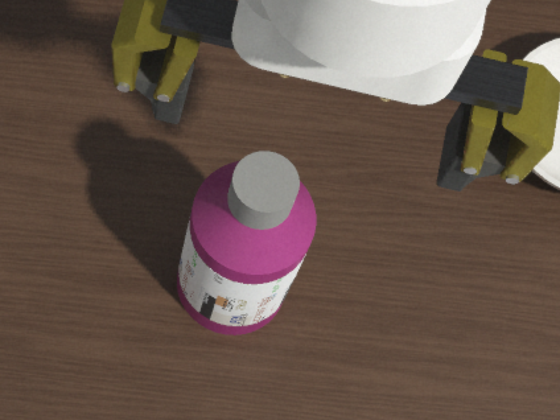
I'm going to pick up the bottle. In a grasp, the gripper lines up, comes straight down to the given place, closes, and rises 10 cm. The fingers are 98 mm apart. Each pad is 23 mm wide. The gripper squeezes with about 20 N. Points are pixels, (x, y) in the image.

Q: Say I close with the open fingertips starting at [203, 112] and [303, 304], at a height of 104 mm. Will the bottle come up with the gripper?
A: Yes
